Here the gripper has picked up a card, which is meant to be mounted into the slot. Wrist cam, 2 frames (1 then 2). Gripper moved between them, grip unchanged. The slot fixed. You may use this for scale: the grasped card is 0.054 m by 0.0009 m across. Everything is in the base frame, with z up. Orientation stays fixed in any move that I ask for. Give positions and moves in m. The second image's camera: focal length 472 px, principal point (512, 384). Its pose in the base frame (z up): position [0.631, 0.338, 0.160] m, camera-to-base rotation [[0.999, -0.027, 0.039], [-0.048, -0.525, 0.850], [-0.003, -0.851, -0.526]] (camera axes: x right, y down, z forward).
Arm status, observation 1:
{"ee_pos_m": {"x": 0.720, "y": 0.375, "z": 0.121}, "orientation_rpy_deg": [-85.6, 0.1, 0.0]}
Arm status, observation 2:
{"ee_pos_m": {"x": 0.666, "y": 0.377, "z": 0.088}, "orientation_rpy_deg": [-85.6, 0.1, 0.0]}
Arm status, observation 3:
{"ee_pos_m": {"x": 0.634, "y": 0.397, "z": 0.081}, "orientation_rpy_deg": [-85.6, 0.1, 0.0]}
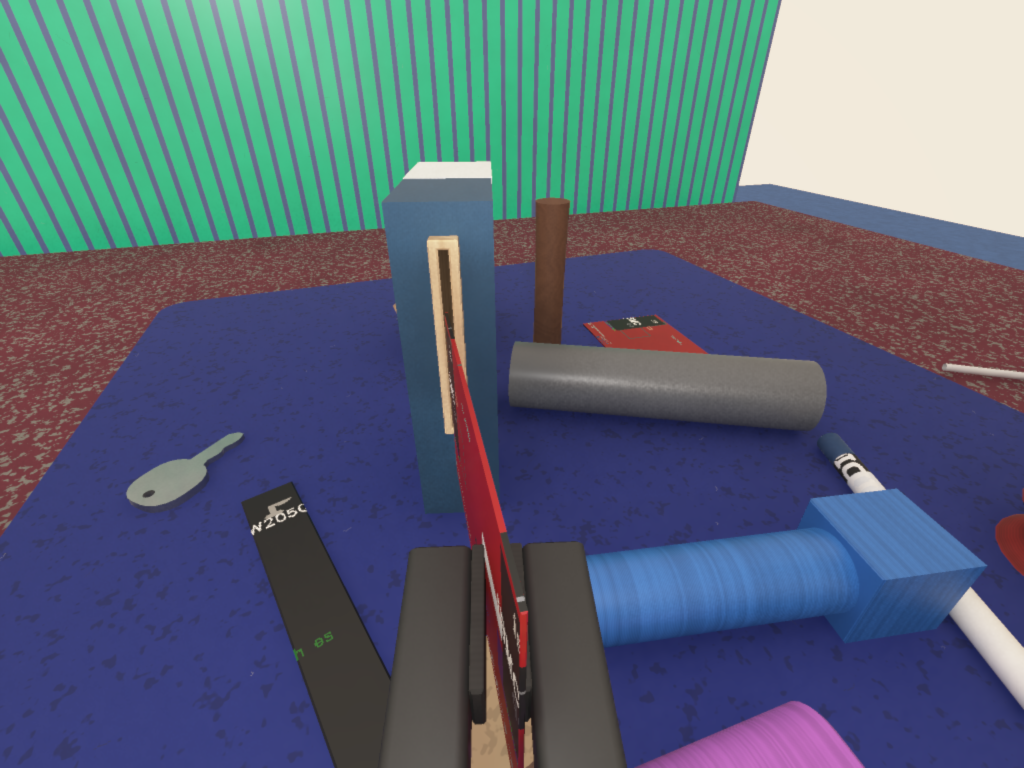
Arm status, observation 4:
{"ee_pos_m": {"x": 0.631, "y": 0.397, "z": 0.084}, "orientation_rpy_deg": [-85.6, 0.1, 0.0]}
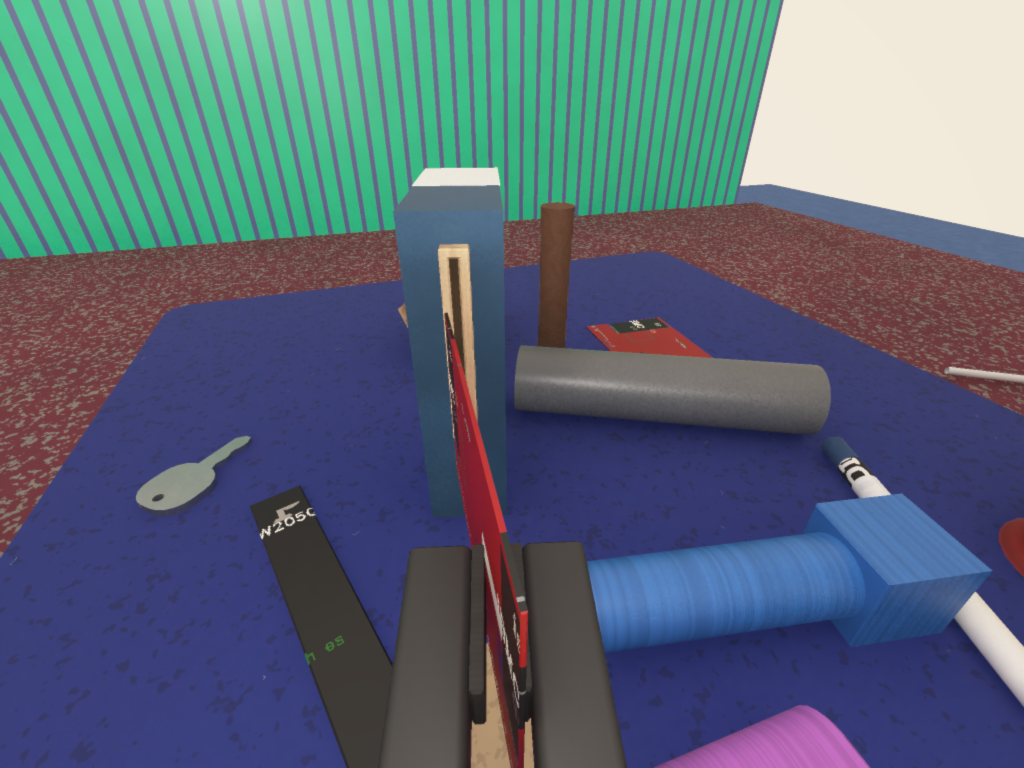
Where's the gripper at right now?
{"x": 0.631, "y": 0.397, "z": 0.084}
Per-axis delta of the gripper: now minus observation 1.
{"x": -0.089, "y": 0.022, "z": -0.037}
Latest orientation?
[-85.6, 0.1, 0.0]
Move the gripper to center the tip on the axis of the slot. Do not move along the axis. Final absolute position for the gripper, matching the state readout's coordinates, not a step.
{"x": 0.634, "y": 0.397, "z": 0.096}
